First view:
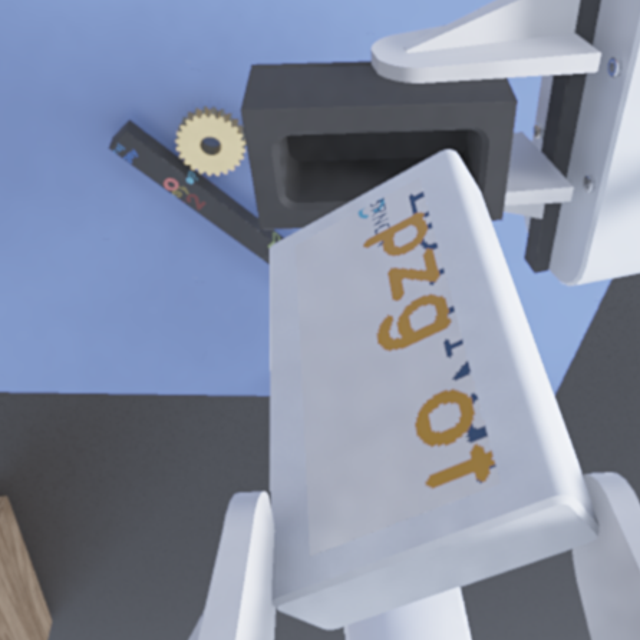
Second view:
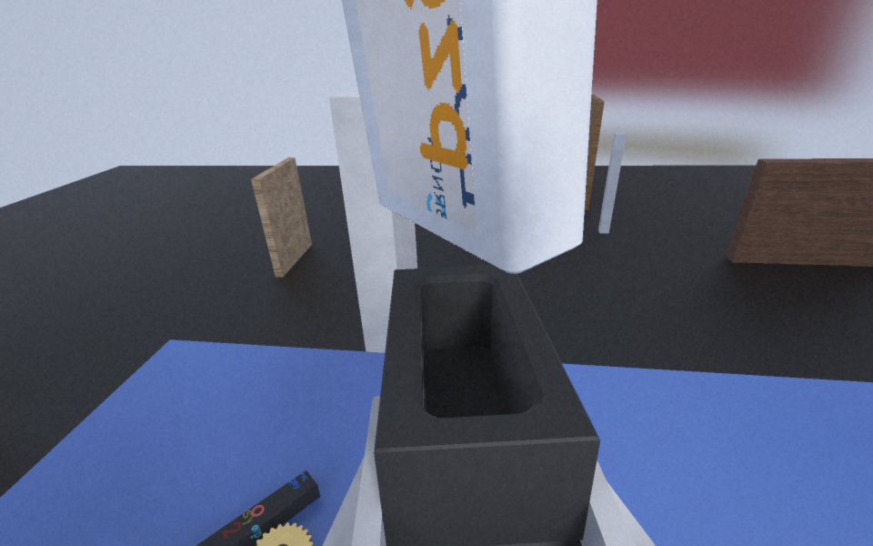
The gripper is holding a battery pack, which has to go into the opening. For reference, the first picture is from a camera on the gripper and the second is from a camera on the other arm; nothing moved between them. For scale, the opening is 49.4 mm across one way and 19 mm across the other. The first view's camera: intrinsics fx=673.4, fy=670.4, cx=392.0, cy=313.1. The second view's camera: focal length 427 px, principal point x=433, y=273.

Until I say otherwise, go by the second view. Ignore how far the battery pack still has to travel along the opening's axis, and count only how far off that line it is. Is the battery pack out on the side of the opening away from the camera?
Yes

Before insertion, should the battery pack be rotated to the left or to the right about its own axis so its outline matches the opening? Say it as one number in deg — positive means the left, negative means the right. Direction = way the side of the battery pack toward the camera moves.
30.1

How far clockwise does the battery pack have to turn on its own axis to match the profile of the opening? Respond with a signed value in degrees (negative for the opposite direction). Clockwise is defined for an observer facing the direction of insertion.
30.1

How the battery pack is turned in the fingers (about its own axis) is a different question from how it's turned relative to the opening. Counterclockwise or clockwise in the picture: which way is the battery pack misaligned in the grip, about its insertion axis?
counterclockwise

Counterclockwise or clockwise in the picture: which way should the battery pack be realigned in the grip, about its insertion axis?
clockwise

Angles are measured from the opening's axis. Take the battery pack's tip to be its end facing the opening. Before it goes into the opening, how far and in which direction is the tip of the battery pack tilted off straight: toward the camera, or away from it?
4.3° away from the camera

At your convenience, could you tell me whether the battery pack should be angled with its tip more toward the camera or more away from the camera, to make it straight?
Toward

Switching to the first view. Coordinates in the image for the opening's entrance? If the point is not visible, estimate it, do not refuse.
x=381, y=170

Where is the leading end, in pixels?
x=373, y=222

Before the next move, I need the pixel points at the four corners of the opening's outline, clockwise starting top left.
x=275, y=138, x=484, y=131, x=478, y=199, x=284, y=206

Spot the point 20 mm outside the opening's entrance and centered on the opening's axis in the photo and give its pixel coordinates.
x=385, y=216

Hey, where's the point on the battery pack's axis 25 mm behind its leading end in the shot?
x=387, y=302

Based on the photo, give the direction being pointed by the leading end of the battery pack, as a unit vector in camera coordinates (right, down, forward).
[-0.13, -0.72, 0.68]

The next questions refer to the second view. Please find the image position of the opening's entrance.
x=465, y=327

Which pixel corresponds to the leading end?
x=464, y=221

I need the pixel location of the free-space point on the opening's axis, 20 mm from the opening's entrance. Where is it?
x=464, y=239

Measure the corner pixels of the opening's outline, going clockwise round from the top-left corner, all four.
x=419, y=279, x=490, y=275, x=539, y=406, x=422, y=412

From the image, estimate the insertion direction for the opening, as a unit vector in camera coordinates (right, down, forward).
[0.04, 0.90, 0.43]

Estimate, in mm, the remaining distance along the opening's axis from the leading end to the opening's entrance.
23 mm

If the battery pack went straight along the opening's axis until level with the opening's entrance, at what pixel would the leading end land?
x=465, y=319

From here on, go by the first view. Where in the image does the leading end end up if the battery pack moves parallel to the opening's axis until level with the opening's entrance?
x=369, y=169

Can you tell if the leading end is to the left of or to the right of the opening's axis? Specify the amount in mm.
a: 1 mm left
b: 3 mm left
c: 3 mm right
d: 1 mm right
b

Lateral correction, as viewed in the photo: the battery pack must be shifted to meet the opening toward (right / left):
Right
